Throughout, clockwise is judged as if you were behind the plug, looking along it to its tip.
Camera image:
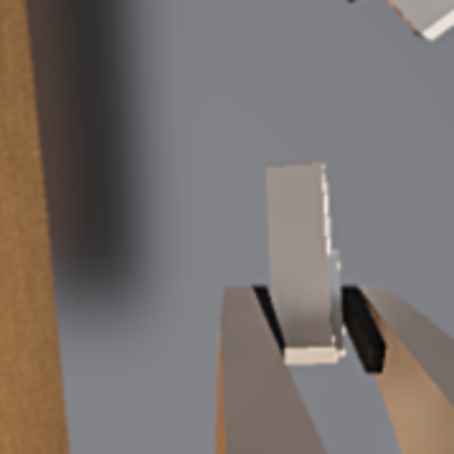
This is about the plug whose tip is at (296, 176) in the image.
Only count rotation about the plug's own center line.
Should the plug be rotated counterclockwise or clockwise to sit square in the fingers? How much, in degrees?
Clockwise, 15°
